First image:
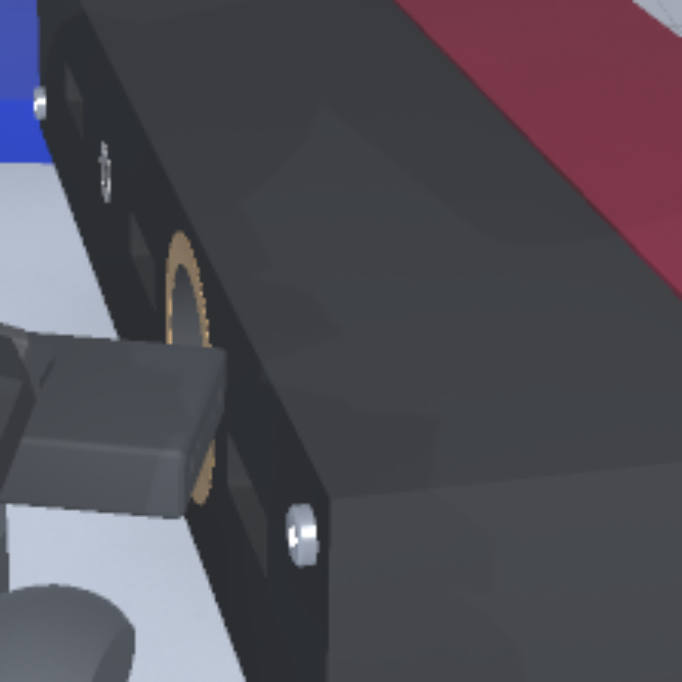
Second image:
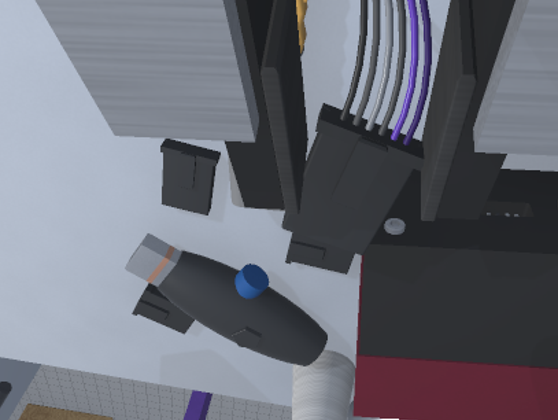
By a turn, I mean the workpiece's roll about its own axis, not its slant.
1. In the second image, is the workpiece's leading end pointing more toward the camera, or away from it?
away
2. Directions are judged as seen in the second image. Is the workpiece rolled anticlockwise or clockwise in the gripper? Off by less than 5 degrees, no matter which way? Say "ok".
ok
